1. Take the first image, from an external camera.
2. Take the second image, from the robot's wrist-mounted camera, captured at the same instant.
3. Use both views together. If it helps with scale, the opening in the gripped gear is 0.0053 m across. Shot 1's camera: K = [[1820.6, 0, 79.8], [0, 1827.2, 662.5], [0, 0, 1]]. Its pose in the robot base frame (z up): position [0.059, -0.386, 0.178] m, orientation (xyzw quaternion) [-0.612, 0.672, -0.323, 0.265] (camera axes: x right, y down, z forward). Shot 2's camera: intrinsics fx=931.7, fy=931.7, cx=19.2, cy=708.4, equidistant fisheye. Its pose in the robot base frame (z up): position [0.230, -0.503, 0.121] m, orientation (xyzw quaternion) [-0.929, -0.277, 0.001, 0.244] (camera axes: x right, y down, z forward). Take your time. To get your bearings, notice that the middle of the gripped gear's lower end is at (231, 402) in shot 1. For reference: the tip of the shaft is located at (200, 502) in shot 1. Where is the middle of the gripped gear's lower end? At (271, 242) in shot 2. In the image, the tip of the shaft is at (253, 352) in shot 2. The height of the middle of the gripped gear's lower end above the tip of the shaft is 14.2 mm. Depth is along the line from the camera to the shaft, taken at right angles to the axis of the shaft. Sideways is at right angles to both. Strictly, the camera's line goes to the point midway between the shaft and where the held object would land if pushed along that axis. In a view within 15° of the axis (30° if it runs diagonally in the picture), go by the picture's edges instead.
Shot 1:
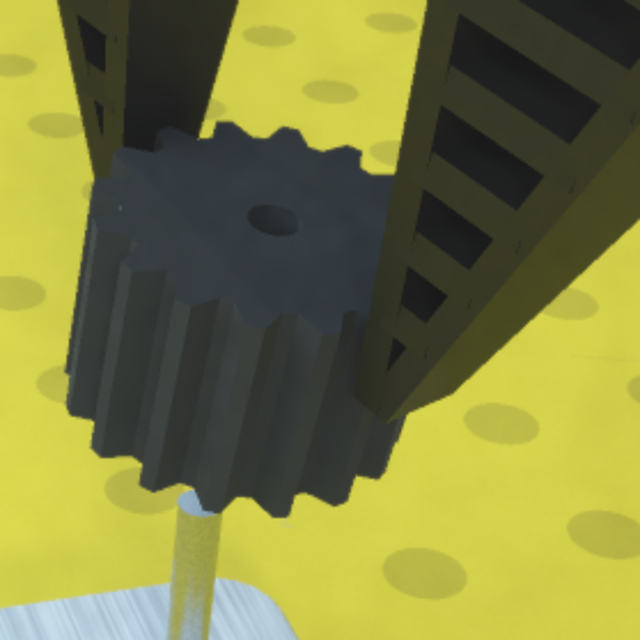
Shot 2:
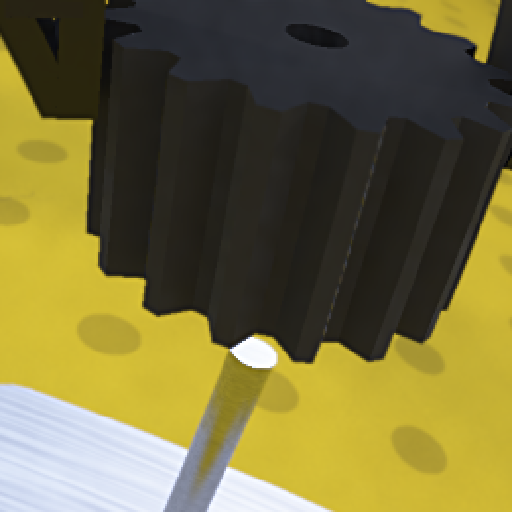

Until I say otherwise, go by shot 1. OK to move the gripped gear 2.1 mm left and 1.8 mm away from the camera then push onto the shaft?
No. Tilt the gripped gear's tail end 6 deg left and 5 deg away from the camera, pivoting on its lower end. Then make that move, and push it straight on.
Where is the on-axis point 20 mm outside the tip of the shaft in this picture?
(216, 343)
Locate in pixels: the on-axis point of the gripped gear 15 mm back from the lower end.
(259, 282)
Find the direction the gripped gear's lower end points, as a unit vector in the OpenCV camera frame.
[-0.12, 0.68, 0.72]
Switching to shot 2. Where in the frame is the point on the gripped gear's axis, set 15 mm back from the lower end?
(301, 107)
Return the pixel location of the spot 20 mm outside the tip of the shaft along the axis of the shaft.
(317, 199)
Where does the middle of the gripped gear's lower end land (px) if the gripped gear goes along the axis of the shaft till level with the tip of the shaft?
(229, 350)
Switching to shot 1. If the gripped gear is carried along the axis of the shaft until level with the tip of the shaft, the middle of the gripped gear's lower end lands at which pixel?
(219, 514)
